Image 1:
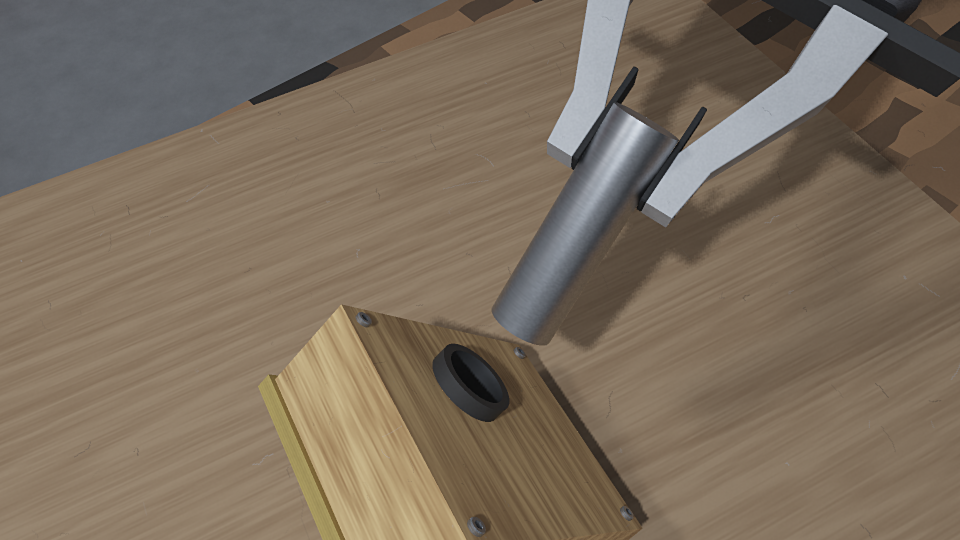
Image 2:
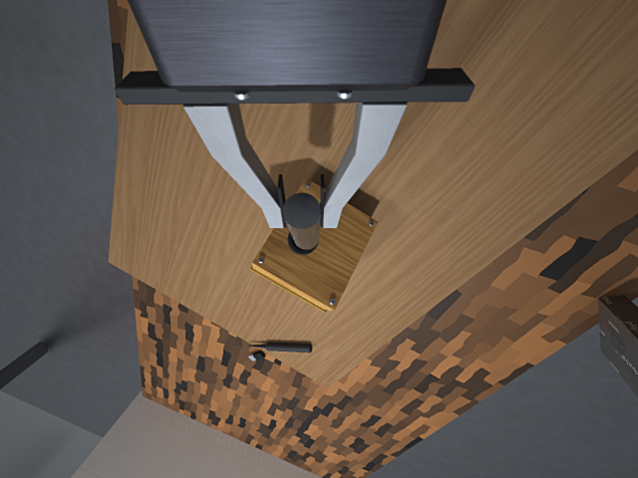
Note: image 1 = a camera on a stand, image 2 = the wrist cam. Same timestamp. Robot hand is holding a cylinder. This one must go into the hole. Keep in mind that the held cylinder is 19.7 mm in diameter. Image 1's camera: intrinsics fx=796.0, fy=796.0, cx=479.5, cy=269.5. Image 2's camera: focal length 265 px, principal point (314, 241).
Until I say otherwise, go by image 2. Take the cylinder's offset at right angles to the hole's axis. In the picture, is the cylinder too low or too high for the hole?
It's too low in the picture.

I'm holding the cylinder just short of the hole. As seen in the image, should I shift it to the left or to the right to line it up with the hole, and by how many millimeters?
To the right, 2 mm

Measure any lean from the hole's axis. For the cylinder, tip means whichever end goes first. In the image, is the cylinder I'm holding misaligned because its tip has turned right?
Yes

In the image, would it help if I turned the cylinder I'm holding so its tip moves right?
No

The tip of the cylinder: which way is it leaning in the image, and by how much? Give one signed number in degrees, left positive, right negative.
-12°

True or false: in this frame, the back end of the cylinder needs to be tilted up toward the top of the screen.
True

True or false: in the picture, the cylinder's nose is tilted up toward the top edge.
True
